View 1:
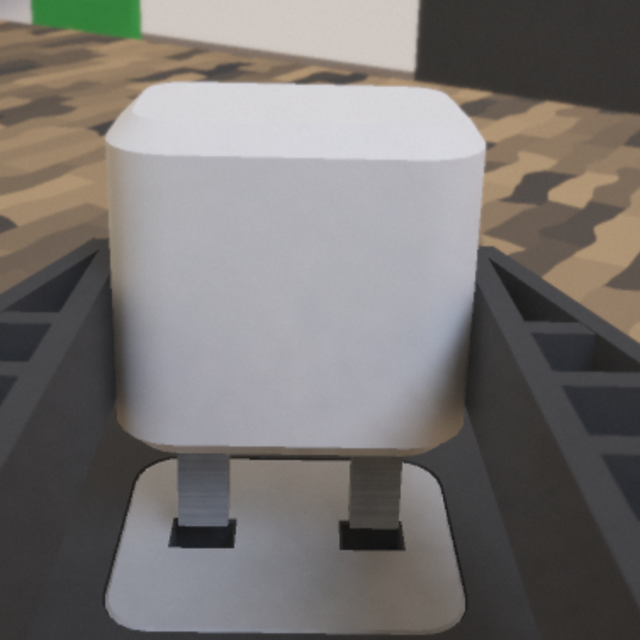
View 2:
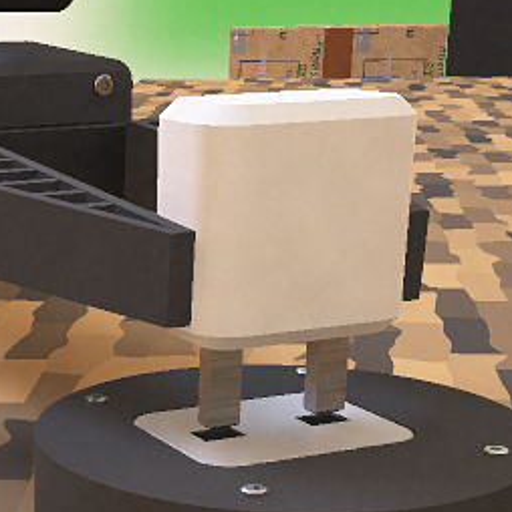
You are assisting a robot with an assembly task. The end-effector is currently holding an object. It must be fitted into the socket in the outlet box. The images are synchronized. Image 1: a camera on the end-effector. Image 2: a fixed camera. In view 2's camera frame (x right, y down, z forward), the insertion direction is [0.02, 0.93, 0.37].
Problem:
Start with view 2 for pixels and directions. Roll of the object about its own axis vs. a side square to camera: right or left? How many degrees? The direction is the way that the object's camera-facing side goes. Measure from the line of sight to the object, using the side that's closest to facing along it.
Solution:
right, 32°

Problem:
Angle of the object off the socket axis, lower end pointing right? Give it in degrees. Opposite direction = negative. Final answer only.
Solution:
0

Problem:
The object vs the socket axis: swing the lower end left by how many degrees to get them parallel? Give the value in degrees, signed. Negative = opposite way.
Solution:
0

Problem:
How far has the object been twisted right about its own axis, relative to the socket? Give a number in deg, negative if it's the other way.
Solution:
0

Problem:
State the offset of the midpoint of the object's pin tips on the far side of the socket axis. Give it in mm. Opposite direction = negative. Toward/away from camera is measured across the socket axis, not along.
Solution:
0
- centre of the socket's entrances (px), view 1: (287, 534)
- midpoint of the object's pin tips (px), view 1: (288, 520)
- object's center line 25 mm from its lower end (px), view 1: (292, 348)
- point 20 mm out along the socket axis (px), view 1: (290, 398)
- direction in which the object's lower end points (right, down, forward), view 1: [-0.02, 0.95, 0.31]
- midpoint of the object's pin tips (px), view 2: (271, 417)
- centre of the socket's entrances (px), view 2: (271, 426)
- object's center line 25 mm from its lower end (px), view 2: (278, 280)
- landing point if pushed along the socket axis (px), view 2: (271, 426)
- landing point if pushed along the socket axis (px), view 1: (288, 532)
